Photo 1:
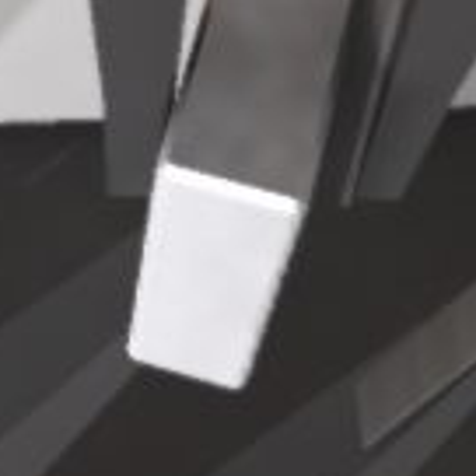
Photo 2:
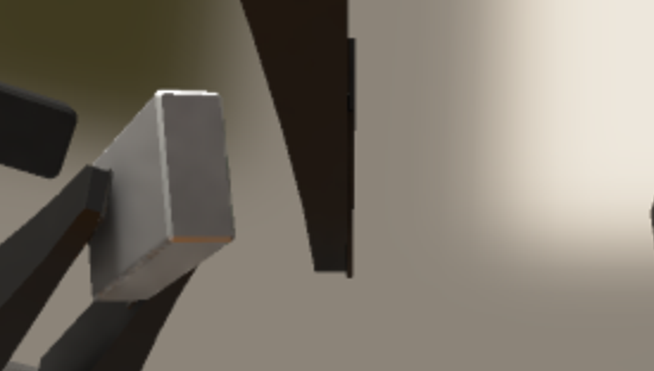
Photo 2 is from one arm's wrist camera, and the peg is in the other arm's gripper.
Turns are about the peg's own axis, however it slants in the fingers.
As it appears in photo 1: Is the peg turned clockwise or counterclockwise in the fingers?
clockwise
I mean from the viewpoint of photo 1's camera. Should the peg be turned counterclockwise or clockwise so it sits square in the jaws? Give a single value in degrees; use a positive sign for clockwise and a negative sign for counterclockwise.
-16
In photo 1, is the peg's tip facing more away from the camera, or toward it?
away
